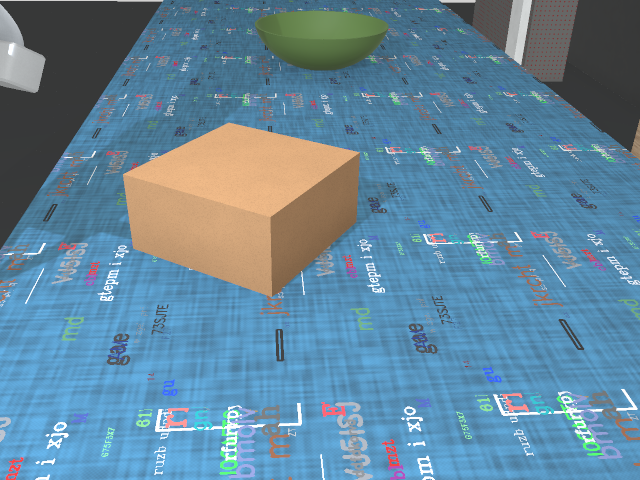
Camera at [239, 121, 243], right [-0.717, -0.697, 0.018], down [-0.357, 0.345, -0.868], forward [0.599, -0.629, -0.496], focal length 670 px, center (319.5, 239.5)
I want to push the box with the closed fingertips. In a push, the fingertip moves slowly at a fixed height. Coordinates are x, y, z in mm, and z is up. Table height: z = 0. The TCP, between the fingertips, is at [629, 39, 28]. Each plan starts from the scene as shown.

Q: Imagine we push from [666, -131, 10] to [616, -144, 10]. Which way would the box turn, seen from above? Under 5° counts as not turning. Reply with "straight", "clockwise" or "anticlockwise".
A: straight

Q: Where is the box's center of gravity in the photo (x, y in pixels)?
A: [248, 199]

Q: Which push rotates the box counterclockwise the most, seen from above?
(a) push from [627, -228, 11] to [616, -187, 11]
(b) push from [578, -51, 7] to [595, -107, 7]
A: (a)
